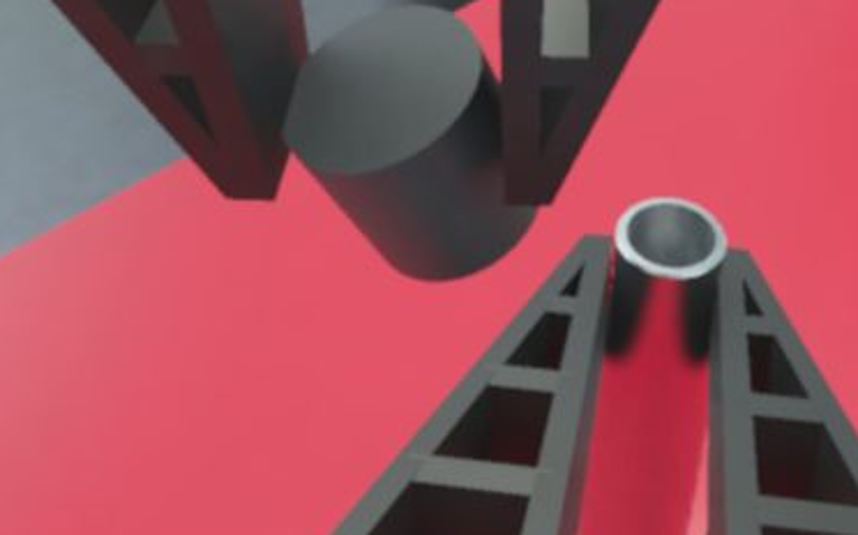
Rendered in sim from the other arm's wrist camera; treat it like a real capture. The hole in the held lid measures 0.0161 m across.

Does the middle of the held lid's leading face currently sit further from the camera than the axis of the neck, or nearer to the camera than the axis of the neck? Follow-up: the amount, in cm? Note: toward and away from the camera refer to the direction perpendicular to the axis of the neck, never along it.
1.58 cm nearer

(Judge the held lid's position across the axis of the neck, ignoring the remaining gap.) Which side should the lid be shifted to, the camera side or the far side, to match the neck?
The far side, 15.8 mm.

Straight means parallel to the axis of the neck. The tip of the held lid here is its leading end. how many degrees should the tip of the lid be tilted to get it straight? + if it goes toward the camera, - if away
+16°

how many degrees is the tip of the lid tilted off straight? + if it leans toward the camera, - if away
-16°

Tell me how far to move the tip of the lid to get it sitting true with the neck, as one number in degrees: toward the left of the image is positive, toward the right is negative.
17°

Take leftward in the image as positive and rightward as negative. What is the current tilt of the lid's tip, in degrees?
-17°

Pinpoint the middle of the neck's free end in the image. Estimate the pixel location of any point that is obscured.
(671, 234)

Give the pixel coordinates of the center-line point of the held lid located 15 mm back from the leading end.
(403, 119)

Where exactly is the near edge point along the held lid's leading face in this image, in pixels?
(452, 282)

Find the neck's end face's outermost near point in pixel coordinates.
(673, 276)

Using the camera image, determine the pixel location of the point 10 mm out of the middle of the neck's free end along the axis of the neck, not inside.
(678, 178)

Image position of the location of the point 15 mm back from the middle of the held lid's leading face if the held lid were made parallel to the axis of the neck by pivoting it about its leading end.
(454, 88)

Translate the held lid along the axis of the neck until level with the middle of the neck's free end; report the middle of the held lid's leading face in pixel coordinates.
(462, 317)

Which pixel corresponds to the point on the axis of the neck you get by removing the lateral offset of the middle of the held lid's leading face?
(685, 123)
